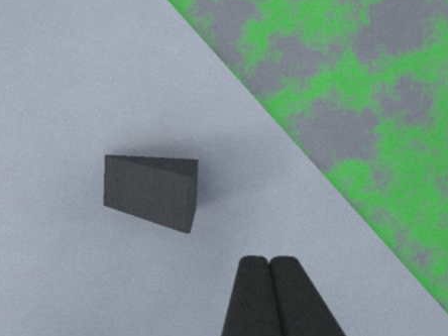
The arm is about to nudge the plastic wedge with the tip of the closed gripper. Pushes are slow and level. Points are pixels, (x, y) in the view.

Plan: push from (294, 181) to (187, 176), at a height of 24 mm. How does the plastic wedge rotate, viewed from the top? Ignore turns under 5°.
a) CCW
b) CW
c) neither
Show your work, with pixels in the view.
In the view, it goes mostly left.
The center of mass is at (160, 188). Projected to the push's height, it's at (156, 196).
The push's line passes above the center of mass.
Pushing left, above the center of mass, turns it counterclockwise.
Answer: a
